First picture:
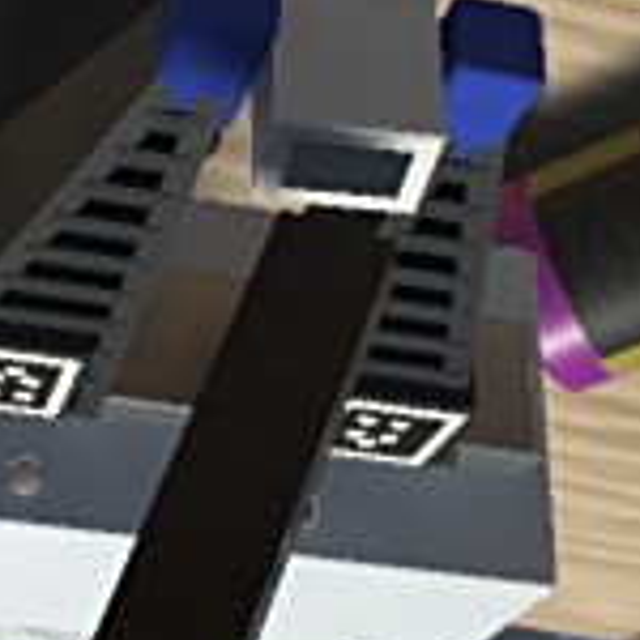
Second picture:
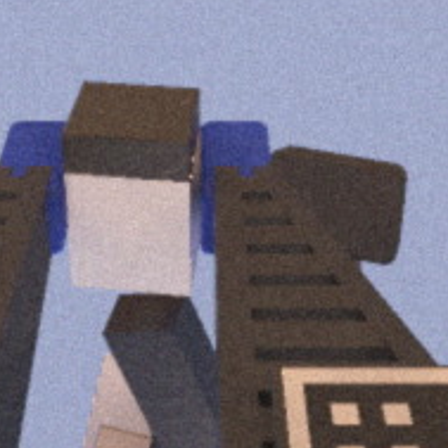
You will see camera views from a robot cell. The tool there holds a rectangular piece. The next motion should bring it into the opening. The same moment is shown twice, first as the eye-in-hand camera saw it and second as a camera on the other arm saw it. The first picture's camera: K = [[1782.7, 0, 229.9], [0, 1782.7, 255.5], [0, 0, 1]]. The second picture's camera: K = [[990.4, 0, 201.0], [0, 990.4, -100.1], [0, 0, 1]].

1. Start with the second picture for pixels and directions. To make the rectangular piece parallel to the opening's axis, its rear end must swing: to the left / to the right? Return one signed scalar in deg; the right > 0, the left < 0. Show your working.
Tip at (144, 311)
20 mm back along its center line: (195, 416)
If it were straight, that would be at (148, 418)
The difference has a component of 46.1 px to the right
At about 7.04 px/mm, that's 46.1 / 7.04 = 6.5 mm
Its rear end leans asin(6.5 / 20) = 19° that way, so its tip points to the left
Answer: -19
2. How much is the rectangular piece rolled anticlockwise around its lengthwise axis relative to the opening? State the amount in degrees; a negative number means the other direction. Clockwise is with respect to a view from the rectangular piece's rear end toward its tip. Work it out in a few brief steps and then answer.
Across its tip, its midline runs from (110, 313) to (179, 310)
Matched to the opening, that would run from (108, 318) to (181, 305)
So it's rolled about 9° anticlockwise
Answer: 9
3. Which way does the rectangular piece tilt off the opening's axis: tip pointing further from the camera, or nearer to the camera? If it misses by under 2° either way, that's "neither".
Further
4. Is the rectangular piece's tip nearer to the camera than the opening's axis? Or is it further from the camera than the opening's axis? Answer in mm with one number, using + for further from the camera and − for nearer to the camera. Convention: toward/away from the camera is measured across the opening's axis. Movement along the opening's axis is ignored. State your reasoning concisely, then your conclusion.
The second picture: tip at (144, 311), opening at (139, 260)
The first picture: tip at (336, 248), opening at (346, 170)
Let g be the gap along the axis, d the offset away from the second picture's camera, and s the offset to the right in the second picture
s ≈ 0.4 mm
In the second picture it looks 6.6 mm out along the axis: 0.73 g - 0.68 d = 6.6
In the first picture it looks -1.0 mm across the axis (right is positive): 0.42 d - 0.91 s = -1.0
Solving: g = 7.6 mm, d = -1.5 mm
Answer: -1.5
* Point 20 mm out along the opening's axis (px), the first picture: (352, 364)
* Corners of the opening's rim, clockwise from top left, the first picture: (292, 139), (416, 152), (397, 199), (278, 187)
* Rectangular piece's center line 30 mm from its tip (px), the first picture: (219, 536)
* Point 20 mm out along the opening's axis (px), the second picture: (143, 370)
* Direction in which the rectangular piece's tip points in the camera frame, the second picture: [-0.34, -0.88, -0.33]
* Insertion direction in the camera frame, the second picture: [-0.01, -0.92, -0.39]
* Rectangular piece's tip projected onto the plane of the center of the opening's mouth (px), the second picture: (142, 268)
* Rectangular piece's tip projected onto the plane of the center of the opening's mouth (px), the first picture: (335, 178)
